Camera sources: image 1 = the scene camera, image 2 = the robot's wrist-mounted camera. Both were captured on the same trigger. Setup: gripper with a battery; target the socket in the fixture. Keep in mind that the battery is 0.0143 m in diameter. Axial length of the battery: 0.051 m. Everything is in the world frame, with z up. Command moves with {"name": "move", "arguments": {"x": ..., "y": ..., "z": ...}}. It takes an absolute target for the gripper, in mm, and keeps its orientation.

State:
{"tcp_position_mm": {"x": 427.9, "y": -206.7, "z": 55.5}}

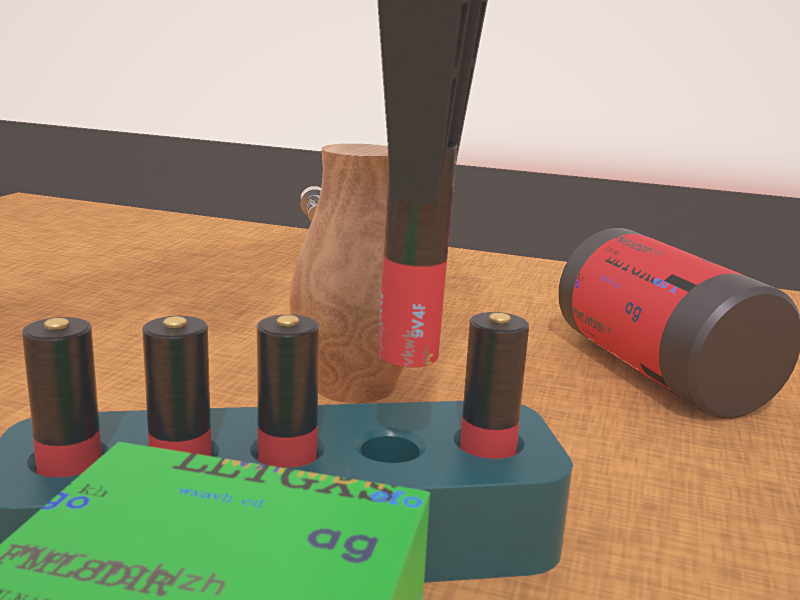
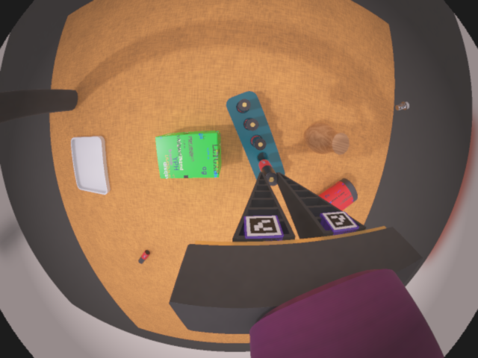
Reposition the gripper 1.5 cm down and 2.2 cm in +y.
{"name": "move", "arguments": {"x": 427.9, "y": -184.7, "z": 40.5}}
